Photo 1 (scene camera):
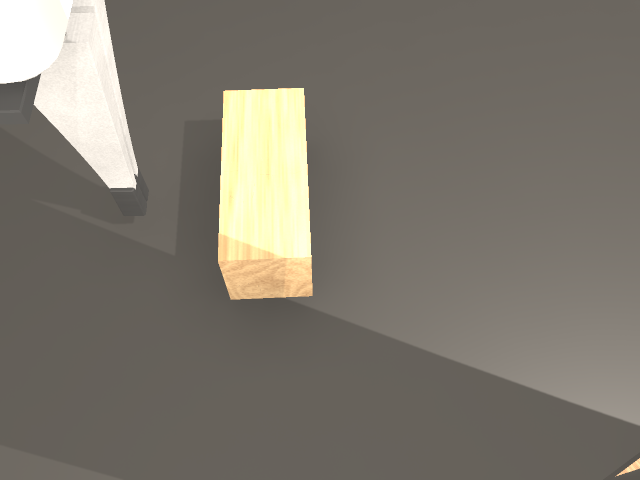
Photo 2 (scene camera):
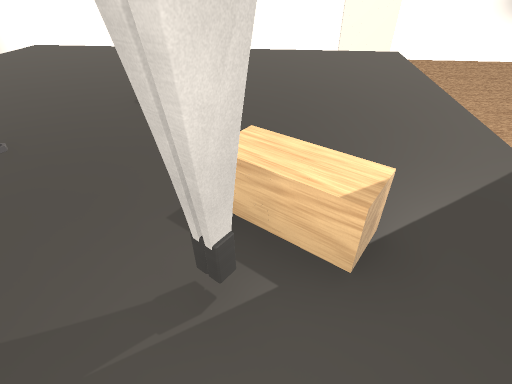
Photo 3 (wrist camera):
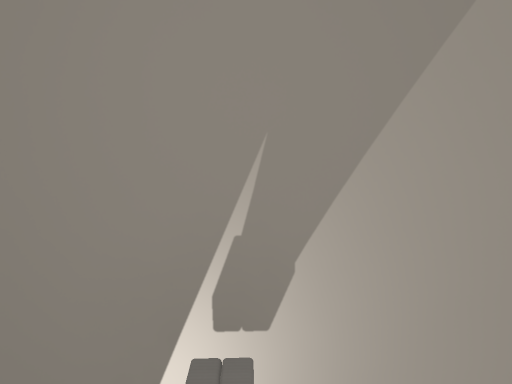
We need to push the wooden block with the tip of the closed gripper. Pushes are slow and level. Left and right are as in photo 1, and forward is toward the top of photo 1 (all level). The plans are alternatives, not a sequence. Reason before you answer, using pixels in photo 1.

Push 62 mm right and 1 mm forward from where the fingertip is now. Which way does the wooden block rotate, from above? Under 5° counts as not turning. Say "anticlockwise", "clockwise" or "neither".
Center of mass: (267, 192)
Path: (136, 202) to (262, 200)
The line of the push goes through the center of mass.
That leaves almost no lever to turn it.
Answer: neither

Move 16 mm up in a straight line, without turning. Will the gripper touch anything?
Path of the gripper's tip: (136, 202) to (127, 185)
Height above the table: 14 mm to 29 mm
Nothing is in the way.
Answer: No.

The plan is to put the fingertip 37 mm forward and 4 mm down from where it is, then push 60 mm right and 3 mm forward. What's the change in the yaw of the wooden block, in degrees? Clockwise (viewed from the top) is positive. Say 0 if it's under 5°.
Center of mass: (267, 192)
Path: (149, 145) to (263, 140)
Looking along the push, its line passes 39 mm left of the center of mass.
Pushing on the left turns it clockwise.
Answer: 22

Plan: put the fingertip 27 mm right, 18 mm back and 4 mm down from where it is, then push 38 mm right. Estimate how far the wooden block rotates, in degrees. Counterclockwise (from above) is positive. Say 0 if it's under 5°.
Center of mass: (267, 192)
Path: (190, 238) to (270, 237)
Looking along the push, its line passes 19 mm right of the center of mass.
Pushing on the right turns it counterclockwise.
Answer: 27

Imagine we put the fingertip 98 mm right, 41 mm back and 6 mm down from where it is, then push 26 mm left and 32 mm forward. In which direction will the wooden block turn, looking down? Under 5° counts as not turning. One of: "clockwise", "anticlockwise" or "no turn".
Center of mass: (267, 192)
Path: (337, 283) to (284, 223)
The line of the push goes through the center of mass.
The fingertip meets that side 54° from head-on, so it slides along it, and the force ends up left of the center of mass.
That turns it clockwise.
Answer: clockwise

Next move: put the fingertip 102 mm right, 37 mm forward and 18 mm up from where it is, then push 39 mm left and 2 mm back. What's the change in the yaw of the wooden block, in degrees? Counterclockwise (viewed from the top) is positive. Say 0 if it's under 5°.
Center of mass: (267, 192)
Path: (345, 118) to (264, 121)
Looking along the push, its line passes 34 mm right of the center of mass.
Pushing on the right turns it counterclockwise.
Answer: 24
